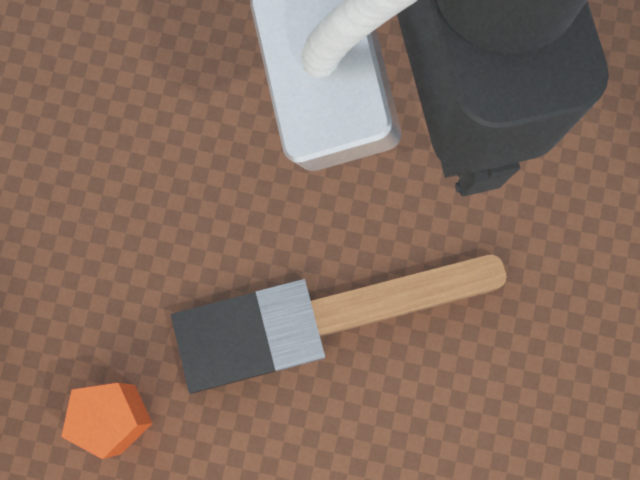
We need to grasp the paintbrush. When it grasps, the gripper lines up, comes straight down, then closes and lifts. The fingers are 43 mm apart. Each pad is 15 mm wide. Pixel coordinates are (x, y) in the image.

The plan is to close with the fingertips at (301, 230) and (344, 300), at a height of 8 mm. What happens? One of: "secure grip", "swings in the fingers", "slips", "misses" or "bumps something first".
bumps something first
